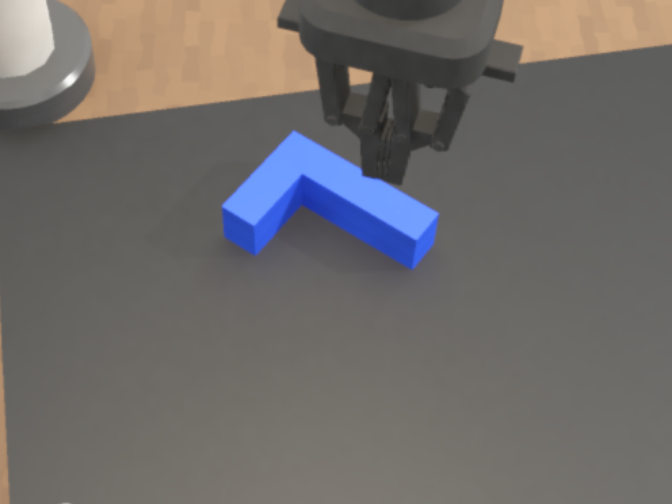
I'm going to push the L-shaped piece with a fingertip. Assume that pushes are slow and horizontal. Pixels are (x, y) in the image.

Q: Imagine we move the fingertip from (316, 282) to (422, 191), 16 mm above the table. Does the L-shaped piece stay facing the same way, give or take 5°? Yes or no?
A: No
